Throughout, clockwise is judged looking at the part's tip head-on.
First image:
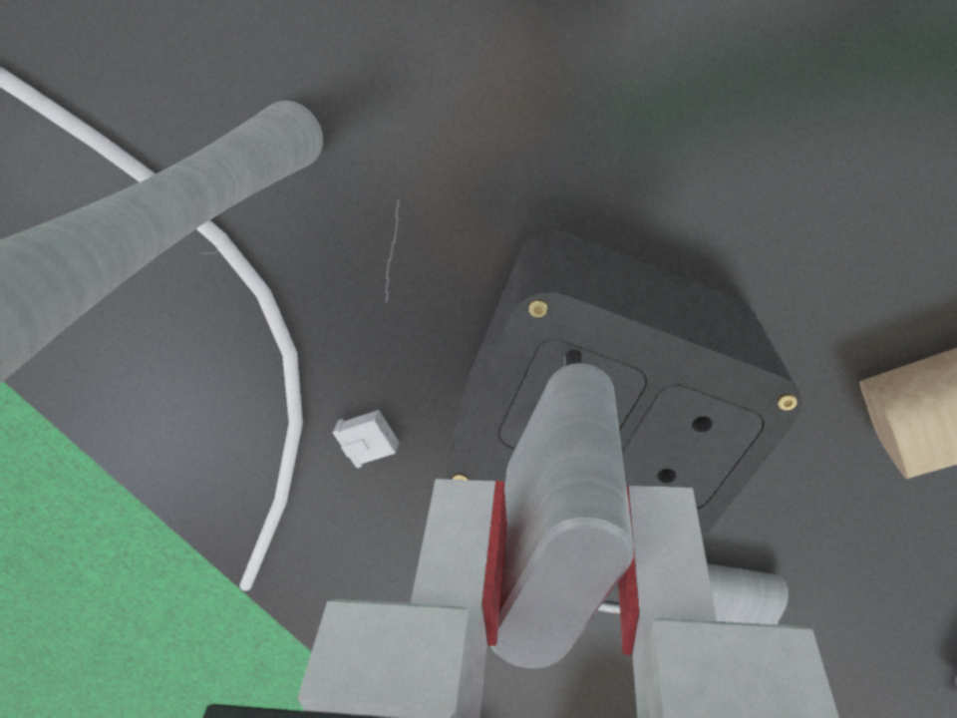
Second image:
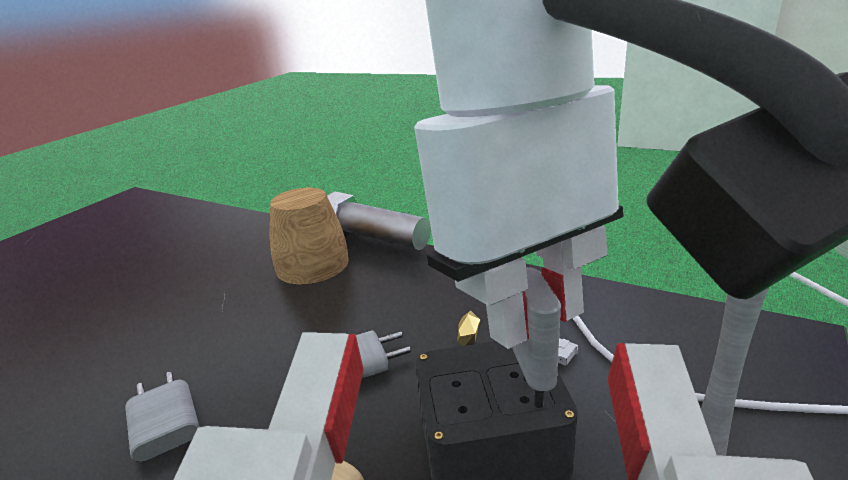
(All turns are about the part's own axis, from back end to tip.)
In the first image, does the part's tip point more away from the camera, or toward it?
away
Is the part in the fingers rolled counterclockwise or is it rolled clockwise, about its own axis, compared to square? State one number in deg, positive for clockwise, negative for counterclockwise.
-22
